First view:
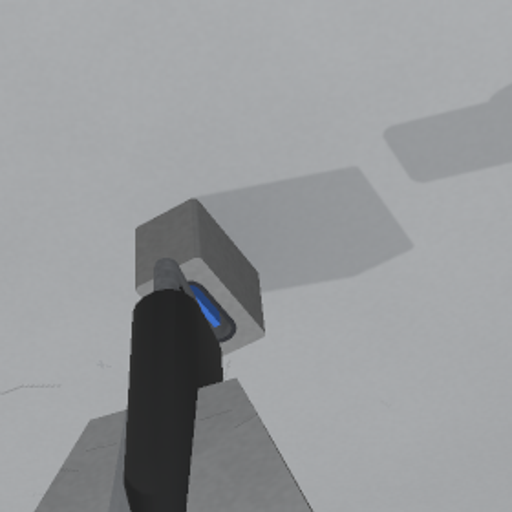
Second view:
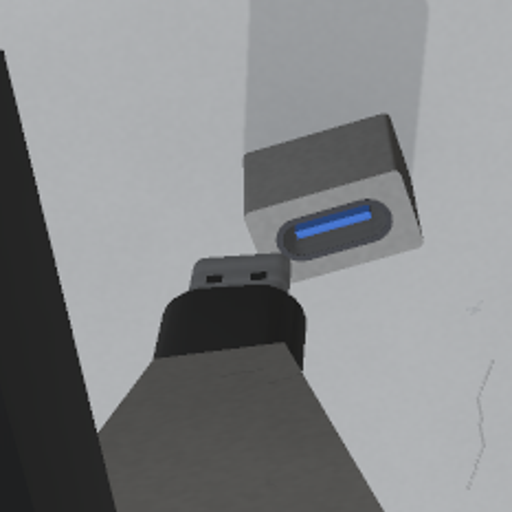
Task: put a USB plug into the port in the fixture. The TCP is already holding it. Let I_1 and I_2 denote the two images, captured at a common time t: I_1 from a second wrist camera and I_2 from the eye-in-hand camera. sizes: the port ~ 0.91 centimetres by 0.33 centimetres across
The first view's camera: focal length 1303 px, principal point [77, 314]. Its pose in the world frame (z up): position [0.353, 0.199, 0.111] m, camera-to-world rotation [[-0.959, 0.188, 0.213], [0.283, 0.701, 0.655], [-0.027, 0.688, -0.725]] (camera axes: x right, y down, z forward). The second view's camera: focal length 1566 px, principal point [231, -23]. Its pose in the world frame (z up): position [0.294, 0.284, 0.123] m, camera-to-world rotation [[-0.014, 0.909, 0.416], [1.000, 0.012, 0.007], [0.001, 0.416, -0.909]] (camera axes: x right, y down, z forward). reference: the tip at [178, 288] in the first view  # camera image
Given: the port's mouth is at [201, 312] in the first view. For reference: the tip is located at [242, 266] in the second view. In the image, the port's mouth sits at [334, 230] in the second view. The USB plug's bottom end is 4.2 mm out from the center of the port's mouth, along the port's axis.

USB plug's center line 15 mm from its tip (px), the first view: [176, 387]
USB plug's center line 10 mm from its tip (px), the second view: [230, 342]
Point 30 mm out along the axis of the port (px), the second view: [360, 478]
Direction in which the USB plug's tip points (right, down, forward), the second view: [0.10, -0.43, 0.90]
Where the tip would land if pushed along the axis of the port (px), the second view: [242, 237]
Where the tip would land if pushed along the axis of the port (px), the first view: [176, 260]
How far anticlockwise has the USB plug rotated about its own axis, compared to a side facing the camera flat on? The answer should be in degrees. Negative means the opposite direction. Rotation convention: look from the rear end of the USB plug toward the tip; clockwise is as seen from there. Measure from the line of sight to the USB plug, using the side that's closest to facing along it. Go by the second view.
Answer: 15.7
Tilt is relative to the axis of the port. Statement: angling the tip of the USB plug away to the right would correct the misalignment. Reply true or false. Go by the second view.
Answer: false
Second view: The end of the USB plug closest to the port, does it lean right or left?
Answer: It leans right.
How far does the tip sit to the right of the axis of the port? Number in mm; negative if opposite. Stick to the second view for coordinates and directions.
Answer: -7.9
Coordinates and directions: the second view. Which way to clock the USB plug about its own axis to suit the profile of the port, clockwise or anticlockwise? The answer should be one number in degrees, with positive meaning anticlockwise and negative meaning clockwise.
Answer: 9.9
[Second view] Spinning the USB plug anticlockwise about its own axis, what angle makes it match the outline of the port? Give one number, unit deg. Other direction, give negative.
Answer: 9.9
